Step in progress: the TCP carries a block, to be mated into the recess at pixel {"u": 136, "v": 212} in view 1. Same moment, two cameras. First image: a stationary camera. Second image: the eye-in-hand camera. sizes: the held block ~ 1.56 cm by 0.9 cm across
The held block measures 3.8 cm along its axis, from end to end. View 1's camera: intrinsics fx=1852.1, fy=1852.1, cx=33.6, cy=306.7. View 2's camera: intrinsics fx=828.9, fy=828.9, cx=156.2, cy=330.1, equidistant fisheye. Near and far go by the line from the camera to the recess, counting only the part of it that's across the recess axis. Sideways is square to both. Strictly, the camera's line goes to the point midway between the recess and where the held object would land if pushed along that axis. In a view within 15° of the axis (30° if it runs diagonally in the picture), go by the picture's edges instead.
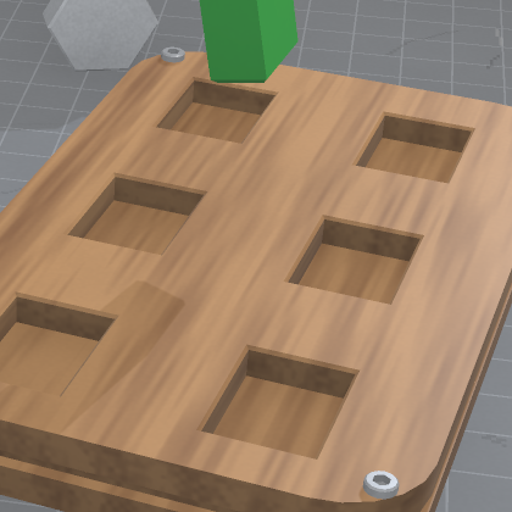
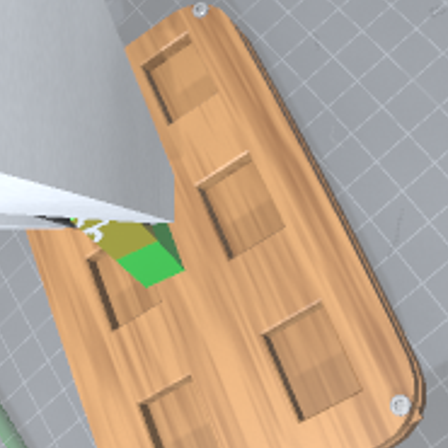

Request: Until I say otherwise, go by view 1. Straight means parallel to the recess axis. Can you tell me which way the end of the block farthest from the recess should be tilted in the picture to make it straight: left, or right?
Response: Right
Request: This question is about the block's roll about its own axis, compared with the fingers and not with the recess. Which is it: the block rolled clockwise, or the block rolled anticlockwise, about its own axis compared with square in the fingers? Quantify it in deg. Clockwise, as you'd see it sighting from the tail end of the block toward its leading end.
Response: 24 degrees anticlockwise
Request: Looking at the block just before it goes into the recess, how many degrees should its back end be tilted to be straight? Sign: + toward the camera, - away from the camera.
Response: +3°
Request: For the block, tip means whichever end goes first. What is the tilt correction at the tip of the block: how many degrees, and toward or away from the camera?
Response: 3° away from the camera
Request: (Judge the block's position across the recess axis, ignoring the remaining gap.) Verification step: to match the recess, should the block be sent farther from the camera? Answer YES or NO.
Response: NO
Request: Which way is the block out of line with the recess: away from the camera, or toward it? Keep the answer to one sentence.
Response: It is out of line away from the camera.
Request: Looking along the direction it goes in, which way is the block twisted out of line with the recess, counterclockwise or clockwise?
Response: It's twisted 2° clockwise out of line.
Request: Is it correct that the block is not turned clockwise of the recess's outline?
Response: No
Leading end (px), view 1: (255, 65)
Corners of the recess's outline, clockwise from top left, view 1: (115, 174), (204, 192), (160, 253), (66, 233)
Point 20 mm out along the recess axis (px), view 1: (143, 97)
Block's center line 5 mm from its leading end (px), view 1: (251, 35)
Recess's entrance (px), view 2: (238, 204)
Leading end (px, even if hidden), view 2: (155, 249)
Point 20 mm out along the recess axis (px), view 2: (198, 176)
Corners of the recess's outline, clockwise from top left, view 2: (195, 185), (247, 151), (283, 225), (228, 259)
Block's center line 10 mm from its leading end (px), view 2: (138, 231)
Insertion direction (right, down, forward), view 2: [0.51, 0.17, 0.84]
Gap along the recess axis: 23 mm
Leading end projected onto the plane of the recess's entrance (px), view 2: (206, 274)
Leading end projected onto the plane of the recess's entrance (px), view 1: (243, 198)
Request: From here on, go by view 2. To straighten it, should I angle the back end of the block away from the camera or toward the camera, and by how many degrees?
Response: Away from the camera, 6 degrees
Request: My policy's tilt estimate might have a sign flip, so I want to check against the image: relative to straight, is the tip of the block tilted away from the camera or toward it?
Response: The tip is tilted away from the camera.
